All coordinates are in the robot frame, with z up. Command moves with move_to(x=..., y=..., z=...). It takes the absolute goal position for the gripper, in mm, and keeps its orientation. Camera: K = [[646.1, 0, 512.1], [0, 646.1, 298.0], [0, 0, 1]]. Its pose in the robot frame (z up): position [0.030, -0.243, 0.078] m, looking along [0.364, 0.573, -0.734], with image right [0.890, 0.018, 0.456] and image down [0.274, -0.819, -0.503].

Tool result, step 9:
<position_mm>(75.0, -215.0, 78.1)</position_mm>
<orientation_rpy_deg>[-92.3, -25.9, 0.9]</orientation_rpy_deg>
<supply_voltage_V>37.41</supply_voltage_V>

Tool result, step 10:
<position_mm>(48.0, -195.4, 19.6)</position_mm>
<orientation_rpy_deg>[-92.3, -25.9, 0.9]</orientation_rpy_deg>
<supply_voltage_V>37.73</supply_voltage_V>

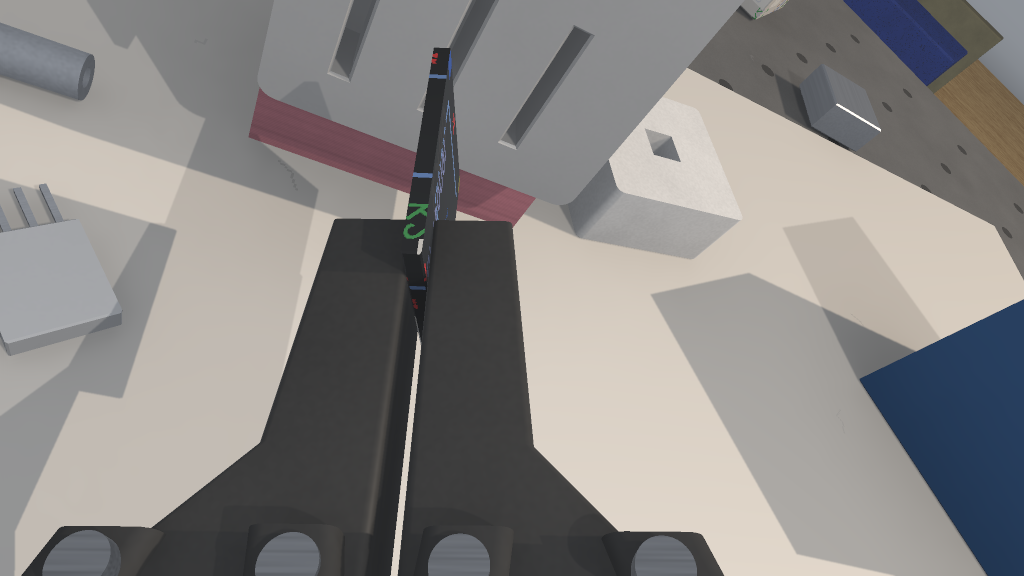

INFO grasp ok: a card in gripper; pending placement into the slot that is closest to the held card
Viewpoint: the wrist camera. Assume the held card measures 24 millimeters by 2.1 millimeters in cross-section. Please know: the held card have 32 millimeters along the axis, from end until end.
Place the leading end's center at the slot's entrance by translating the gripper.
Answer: move_to(x=48.2, y=-179.8, z=19.4)
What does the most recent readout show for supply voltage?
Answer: 37.73 V
